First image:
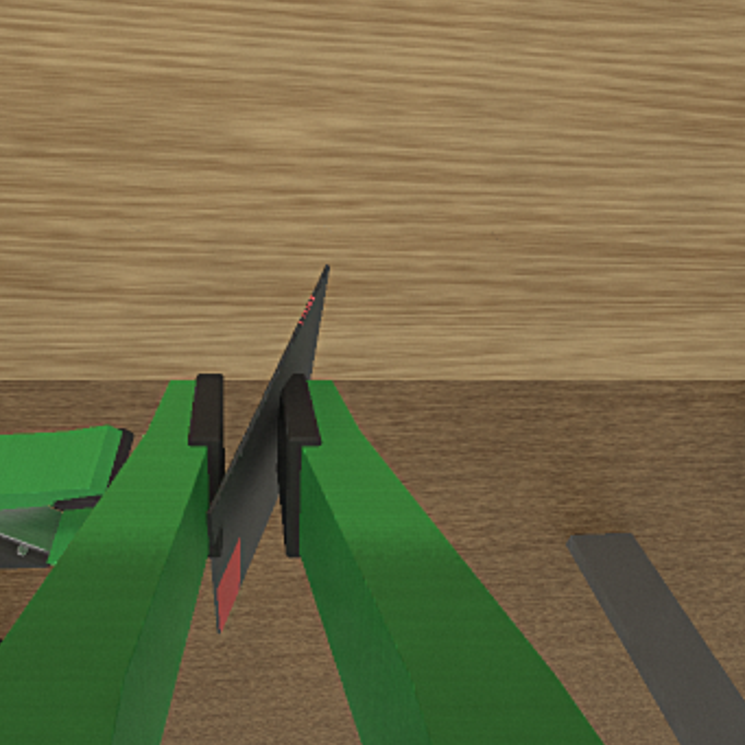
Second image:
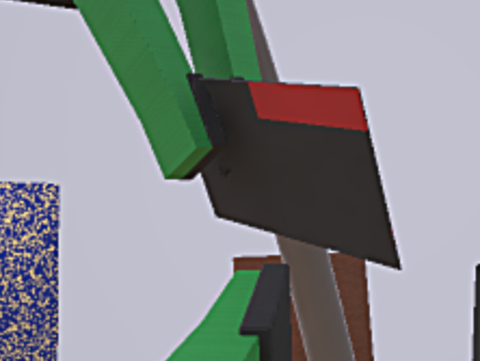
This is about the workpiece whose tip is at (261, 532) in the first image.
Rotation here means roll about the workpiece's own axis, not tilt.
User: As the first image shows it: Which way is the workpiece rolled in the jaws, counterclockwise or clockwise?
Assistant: clockwise
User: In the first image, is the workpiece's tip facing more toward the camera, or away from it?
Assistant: away
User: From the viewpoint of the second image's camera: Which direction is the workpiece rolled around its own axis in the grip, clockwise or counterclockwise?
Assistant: counterclockwise
